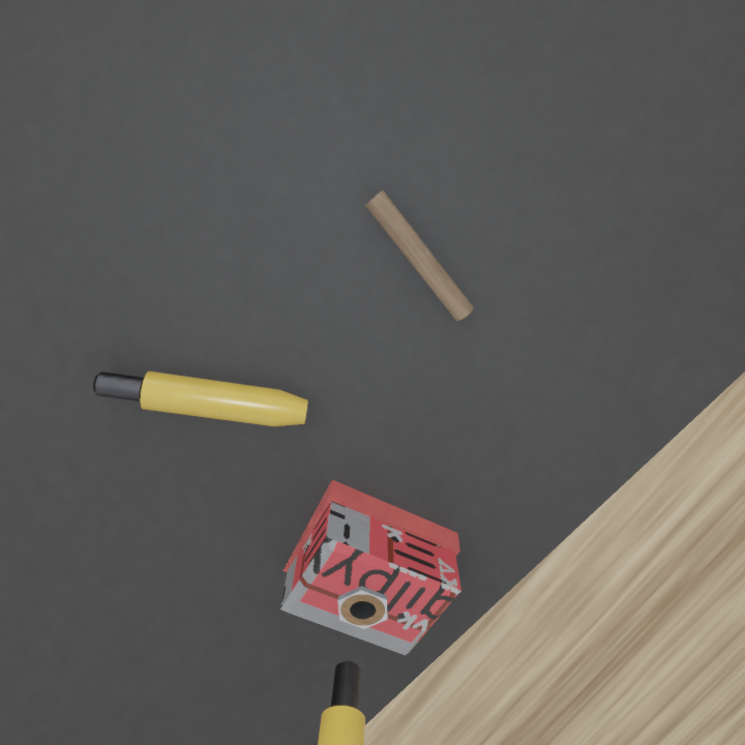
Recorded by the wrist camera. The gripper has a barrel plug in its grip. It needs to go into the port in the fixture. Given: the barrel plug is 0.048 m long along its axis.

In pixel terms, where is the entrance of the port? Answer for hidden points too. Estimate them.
x=362, y=610
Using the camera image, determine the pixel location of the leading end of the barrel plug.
x=348, y=666
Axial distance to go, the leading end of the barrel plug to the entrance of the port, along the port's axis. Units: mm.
16 mm
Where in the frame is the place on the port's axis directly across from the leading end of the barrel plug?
x=361, y=670
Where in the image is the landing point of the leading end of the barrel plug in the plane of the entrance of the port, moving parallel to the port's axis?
x=351, y=606
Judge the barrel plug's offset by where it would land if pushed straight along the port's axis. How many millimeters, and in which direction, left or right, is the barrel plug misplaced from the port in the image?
3 mm, left
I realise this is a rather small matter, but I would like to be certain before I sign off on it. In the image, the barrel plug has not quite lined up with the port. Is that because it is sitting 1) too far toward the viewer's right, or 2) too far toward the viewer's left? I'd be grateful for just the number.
2
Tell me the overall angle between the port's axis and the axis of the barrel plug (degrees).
3°
